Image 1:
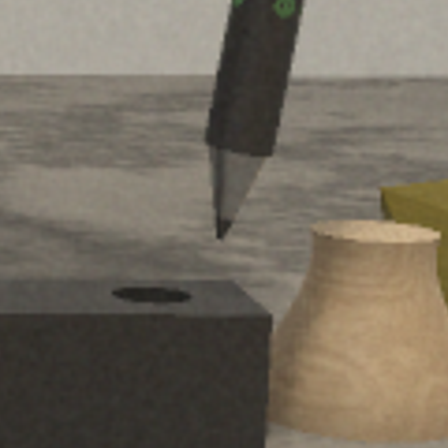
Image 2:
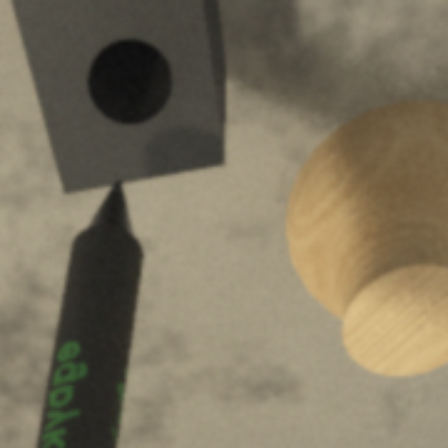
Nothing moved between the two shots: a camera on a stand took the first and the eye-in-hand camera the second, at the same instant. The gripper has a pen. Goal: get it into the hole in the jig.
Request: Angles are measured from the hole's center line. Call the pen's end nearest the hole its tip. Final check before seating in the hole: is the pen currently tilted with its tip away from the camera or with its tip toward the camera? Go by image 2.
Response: It is tilted with its tip 8° toward the camera.

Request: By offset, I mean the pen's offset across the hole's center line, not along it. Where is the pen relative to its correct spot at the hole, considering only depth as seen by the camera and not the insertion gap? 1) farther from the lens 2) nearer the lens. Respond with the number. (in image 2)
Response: 1

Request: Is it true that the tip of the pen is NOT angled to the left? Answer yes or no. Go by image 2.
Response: yes
